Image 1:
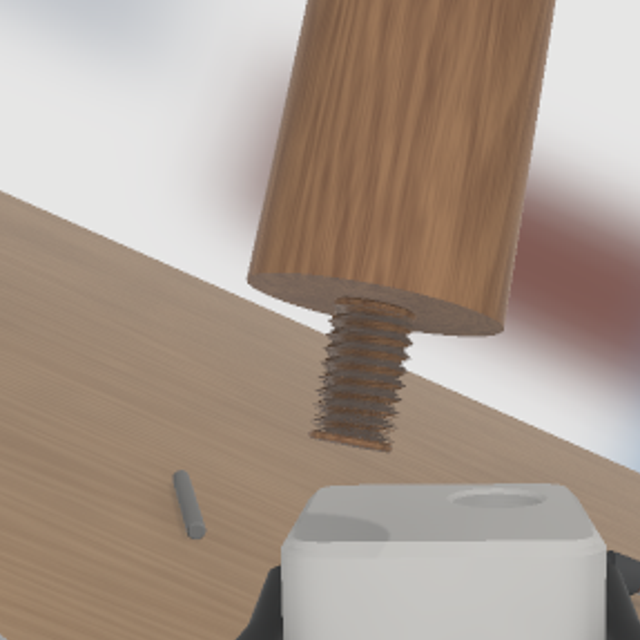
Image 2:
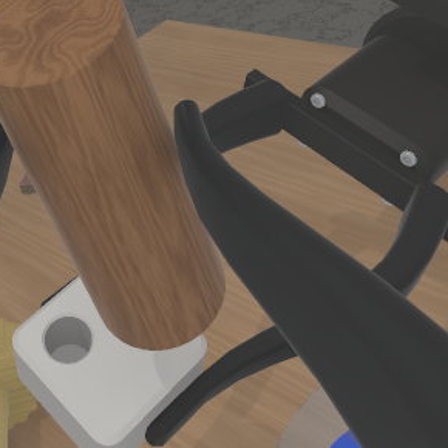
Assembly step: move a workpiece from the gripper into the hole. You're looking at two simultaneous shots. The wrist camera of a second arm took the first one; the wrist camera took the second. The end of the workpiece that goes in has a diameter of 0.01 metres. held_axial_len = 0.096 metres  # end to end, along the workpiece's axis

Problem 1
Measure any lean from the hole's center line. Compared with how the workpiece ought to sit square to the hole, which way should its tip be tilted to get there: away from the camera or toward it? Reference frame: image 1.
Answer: Away from the camera

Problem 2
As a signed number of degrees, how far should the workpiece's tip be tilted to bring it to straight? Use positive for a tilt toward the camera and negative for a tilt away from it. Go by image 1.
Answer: -11°

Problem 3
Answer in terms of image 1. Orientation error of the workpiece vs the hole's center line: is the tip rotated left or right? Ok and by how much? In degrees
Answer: 11 degrees left

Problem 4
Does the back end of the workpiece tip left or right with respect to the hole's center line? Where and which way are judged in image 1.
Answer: right

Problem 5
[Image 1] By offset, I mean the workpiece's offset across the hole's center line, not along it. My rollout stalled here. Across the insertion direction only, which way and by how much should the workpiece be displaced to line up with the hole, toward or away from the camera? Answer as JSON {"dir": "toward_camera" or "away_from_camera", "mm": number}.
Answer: {"dir": "away_from_camera", "mm": 18}
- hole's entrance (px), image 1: [496, 497]
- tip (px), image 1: [349, 445]
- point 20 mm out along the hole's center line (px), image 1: [496, 340]
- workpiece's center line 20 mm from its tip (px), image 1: [382, 269]
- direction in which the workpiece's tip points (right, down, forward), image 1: [-0.18, 0.98, -0.04]
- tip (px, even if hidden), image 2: [174, 319]
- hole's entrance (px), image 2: [68, 337]
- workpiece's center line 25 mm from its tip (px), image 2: [149, 263]
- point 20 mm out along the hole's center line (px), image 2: [65, 296]
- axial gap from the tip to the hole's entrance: 10 mm
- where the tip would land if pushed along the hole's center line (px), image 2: [171, 338]
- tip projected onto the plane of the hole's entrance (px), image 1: [351, 530]

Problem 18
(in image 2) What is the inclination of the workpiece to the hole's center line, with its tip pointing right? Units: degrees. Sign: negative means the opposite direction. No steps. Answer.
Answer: +16
